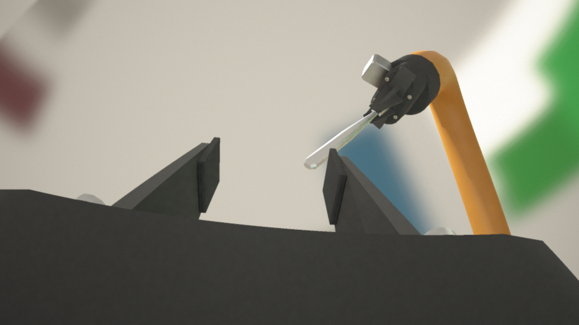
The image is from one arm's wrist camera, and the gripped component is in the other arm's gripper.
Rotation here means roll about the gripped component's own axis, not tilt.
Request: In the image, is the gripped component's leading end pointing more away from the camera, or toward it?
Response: toward

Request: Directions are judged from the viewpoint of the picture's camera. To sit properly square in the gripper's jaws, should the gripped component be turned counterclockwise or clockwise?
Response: clockwise
